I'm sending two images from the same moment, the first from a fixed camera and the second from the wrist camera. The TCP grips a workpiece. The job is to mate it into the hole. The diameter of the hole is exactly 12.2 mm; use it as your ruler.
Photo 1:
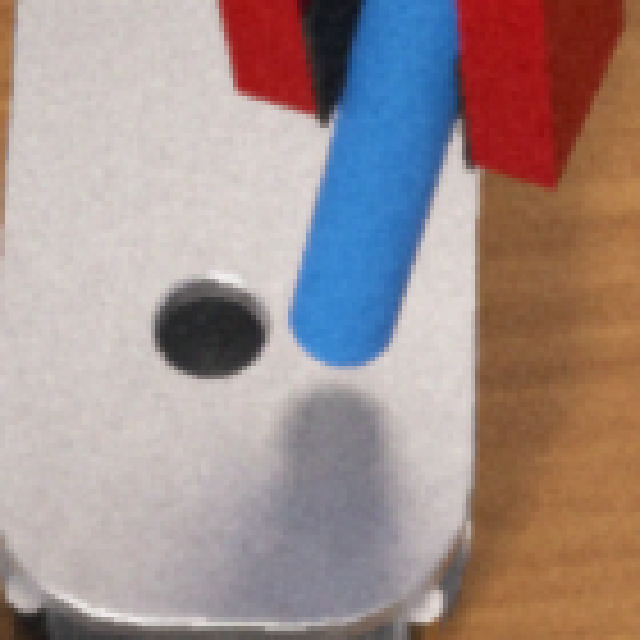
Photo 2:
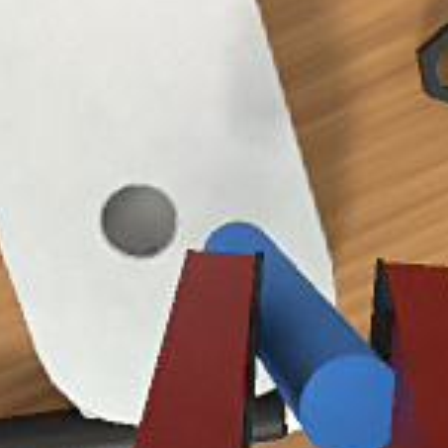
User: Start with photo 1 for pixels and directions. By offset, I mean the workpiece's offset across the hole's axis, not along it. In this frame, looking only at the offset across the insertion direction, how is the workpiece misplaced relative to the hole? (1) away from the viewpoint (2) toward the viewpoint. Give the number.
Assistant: 2
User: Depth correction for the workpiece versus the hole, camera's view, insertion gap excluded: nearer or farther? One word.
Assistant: farther
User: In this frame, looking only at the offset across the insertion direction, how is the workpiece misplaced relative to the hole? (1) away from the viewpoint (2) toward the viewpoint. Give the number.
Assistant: 2
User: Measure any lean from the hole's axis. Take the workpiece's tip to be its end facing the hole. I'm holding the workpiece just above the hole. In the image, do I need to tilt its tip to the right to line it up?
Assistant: Yes
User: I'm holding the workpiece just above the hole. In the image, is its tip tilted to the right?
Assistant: No
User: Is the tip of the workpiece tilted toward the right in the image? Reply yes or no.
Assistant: no
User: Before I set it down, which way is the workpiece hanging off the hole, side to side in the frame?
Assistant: Right
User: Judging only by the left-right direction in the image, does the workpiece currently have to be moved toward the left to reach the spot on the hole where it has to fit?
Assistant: Yes
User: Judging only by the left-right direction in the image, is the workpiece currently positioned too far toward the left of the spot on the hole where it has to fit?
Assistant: No
